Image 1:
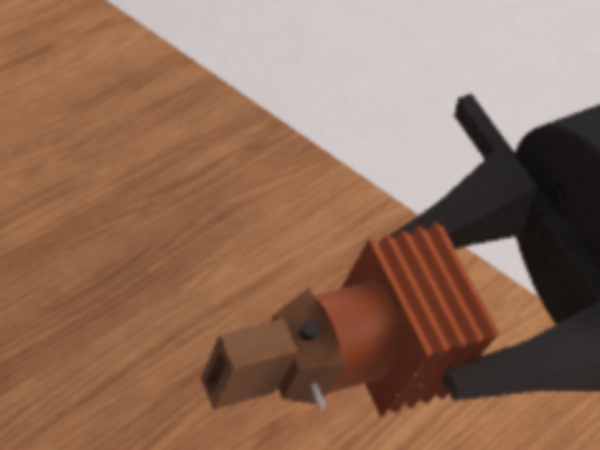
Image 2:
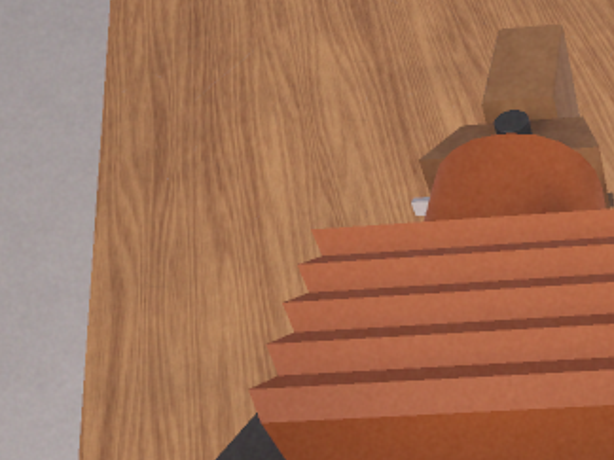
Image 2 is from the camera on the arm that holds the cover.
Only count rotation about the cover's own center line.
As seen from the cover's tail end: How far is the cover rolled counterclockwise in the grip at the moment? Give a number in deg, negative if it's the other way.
+6
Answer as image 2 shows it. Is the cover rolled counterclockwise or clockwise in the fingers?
Counterclockwise
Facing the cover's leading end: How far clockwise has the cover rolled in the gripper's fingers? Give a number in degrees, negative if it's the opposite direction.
+6
